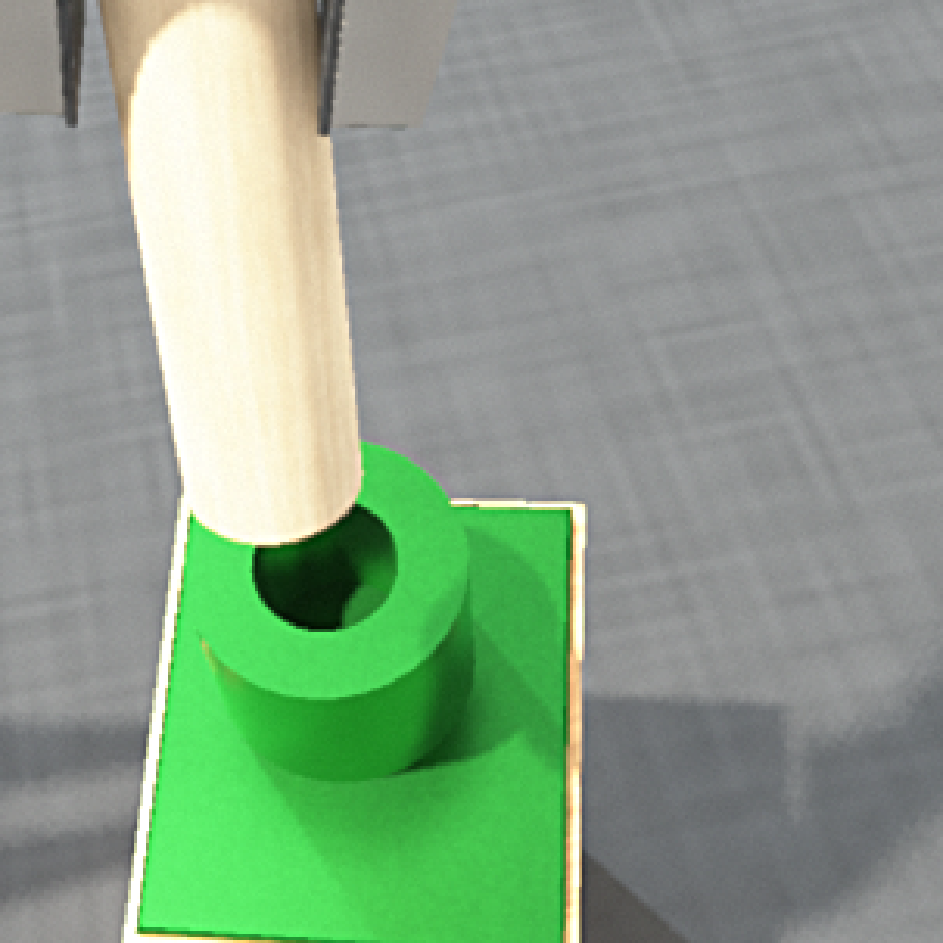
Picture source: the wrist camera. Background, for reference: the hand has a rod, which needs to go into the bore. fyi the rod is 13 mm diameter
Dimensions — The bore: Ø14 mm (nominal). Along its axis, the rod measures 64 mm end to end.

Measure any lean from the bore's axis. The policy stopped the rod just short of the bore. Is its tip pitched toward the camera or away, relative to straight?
Its tip is pitched toward the camera.
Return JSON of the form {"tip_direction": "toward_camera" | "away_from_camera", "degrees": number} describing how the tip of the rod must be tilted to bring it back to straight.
{"tip_direction": "away_from_camera", "degrees": 17}
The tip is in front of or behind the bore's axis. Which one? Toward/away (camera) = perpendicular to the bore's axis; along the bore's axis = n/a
in front
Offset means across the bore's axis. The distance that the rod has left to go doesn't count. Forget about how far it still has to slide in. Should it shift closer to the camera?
No
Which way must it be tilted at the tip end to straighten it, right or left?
right
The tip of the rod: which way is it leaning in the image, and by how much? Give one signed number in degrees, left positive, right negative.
4°
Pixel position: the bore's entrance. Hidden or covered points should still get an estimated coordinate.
(324, 563)
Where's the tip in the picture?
(273, 478)
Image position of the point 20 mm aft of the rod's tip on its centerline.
(244, 264)
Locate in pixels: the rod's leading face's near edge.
(289, 540)
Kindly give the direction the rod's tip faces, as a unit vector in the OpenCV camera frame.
[0.10, 0.75, 0.65]
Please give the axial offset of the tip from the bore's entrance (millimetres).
39.6 mm
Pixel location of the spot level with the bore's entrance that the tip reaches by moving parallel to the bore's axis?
(323, 682)
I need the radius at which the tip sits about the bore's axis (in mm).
11.9 mm
